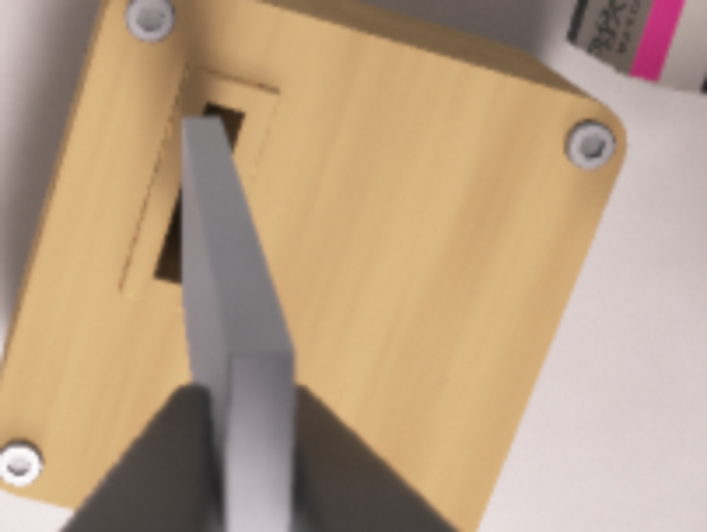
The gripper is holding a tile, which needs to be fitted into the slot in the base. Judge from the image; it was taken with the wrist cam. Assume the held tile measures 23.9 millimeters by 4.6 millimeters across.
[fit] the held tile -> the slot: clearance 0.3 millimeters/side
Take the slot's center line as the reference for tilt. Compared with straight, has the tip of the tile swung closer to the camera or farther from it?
farther
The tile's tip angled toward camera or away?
away
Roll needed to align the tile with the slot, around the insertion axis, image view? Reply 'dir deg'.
cw 17
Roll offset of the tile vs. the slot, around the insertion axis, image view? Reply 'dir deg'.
ccw 17
